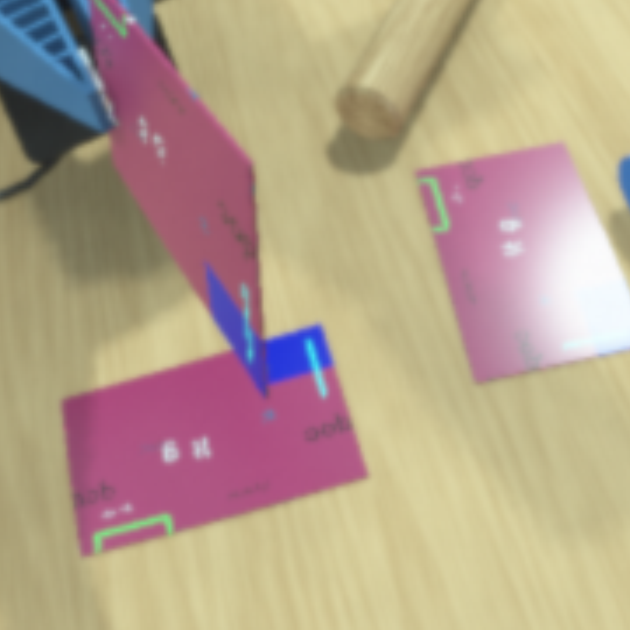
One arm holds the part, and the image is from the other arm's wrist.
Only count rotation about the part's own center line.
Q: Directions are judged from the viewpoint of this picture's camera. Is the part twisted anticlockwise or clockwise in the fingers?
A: Clockwise
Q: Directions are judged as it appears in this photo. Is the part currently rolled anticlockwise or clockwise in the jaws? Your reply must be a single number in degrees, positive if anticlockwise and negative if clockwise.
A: -12
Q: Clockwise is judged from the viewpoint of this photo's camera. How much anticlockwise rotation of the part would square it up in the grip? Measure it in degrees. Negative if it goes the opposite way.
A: 12
